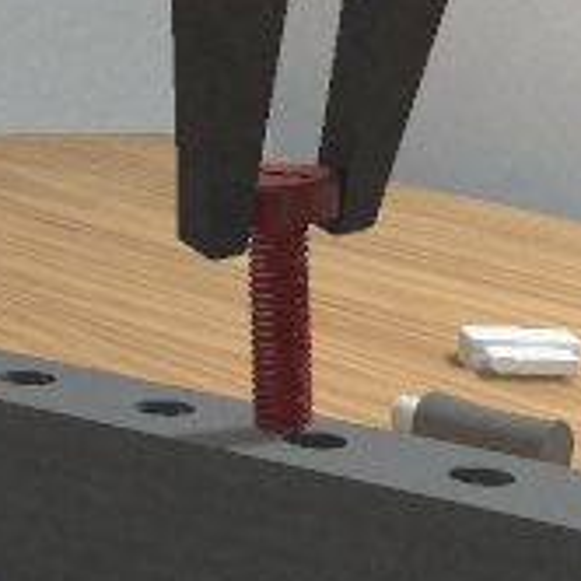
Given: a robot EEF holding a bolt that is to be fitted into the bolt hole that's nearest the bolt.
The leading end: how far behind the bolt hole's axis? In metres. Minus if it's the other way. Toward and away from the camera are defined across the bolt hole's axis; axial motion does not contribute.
+0.003
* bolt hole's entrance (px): (315, 440)
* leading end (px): (283, 423)
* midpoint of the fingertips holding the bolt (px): (277, 238)
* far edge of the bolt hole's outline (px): (316, 431)
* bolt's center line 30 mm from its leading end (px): (276, 196)
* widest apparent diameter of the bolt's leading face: 59 px
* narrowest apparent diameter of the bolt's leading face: 20 px
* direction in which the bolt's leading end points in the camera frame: [0.03, 0.98, 0.21]
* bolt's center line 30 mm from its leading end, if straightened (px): (299, 193)
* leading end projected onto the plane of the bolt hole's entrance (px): (282, 431)
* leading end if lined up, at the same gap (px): (316, 432)
